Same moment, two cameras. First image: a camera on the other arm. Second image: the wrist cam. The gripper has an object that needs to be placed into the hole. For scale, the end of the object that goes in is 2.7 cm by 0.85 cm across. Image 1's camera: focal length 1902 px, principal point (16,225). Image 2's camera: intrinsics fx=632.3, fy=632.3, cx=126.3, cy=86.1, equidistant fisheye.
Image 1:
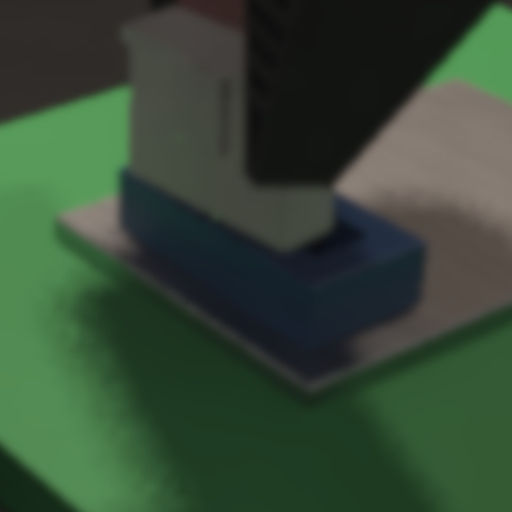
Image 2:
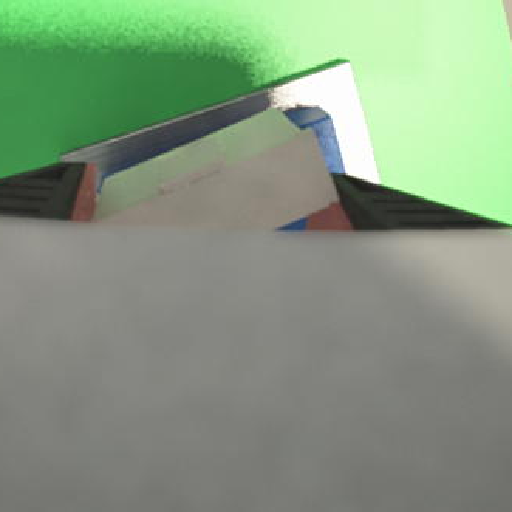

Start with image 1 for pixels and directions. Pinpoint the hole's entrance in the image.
(267,201)

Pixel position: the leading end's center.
(226,200)

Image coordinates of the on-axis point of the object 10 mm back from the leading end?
(229,125)

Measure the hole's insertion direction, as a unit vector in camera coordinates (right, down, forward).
[0.01, 0.87, 0.49]

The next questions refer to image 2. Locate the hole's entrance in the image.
(232,210)

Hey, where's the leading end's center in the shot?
(200,169)

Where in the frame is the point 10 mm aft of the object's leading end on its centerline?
(205,190)

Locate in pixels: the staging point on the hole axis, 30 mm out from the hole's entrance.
(261,304)

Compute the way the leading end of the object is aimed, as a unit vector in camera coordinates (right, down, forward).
[0.05, -0.14, 0.99]

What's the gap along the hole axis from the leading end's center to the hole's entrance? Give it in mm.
4.3 mm

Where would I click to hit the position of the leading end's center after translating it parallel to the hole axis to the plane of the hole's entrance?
(198,161)

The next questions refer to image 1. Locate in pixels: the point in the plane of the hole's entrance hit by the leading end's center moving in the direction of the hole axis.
(225,230)

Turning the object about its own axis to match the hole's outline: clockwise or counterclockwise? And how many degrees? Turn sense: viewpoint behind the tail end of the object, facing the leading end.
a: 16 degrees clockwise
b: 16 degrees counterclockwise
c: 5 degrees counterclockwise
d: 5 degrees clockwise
d

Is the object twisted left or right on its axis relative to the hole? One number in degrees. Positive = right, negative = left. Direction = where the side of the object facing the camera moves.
5

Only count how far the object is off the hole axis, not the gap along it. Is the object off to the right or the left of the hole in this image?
The left

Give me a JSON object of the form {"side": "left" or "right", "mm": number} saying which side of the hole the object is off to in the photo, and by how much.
{"side": "left", "mm": 5.0}

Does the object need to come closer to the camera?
No.

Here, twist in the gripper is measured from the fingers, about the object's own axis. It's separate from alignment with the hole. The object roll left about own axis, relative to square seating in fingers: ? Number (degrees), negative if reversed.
-26
